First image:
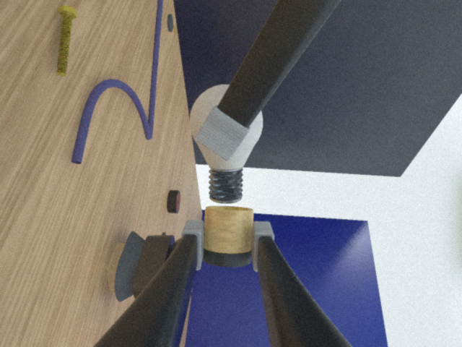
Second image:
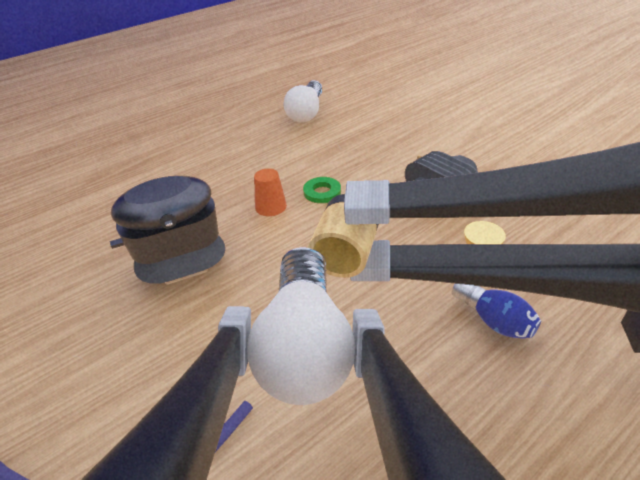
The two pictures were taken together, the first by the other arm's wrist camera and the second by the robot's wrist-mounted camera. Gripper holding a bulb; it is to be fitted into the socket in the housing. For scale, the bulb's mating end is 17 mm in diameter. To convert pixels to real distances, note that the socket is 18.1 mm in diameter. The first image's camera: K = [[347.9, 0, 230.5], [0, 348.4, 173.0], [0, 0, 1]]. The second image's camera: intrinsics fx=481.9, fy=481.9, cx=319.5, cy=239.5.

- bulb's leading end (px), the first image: (225, 198)
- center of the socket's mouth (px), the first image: (229, 208)
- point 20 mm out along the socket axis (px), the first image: (231, 164)
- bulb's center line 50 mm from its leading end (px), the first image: (226, 93)
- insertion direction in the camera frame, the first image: [-0.05, 1.00, 0.00]
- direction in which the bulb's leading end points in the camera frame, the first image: [-0.01, 0.96, 0.29]
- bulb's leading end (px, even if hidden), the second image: (303, 262)
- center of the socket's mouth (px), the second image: (336, 256)
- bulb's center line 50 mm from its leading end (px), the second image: (300, 385)
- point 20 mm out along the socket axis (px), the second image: (321, 296)
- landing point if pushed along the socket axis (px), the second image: (306, 256)
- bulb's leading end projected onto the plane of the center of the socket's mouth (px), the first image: (225, 205)
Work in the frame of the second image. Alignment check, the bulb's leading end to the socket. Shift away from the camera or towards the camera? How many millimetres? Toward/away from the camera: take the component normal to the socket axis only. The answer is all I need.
towards, 6 mm
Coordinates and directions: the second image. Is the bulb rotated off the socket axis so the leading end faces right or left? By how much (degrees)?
left, 17°
